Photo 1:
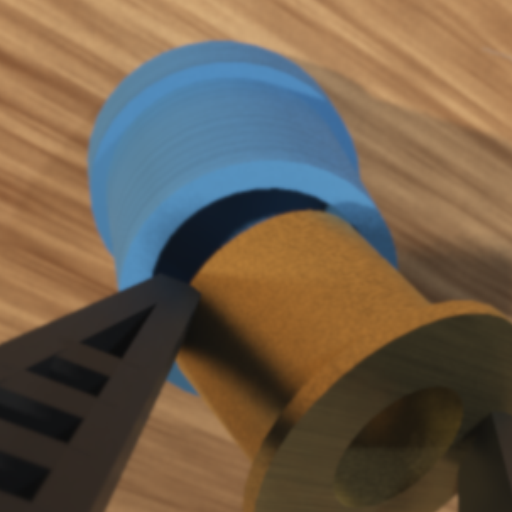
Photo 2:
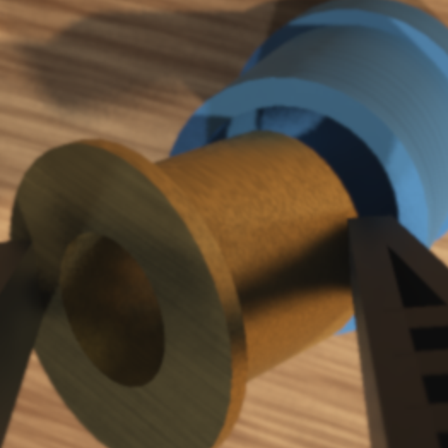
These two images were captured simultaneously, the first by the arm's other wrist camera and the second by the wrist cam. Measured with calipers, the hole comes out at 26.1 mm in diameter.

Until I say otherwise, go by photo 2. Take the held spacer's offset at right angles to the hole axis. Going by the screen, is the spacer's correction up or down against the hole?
The correction is up on the screen.

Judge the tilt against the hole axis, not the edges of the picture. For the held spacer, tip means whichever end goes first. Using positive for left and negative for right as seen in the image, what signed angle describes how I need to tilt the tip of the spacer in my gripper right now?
24°

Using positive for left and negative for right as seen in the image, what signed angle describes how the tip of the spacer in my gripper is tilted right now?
-24°

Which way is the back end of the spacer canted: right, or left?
It's canted left.
